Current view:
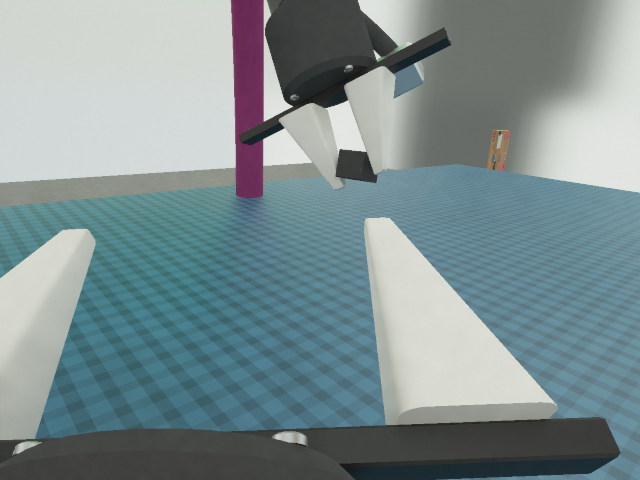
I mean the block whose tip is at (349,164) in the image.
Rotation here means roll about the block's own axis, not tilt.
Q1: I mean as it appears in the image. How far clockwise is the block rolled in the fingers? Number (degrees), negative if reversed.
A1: +27.6
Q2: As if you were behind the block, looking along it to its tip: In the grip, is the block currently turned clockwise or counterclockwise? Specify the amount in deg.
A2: 27.6° counterclockwise
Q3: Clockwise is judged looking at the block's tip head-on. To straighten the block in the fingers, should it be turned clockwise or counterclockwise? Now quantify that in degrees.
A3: 27.6° counterclockwise
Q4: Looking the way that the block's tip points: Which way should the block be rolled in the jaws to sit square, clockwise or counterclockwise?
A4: Clockwise
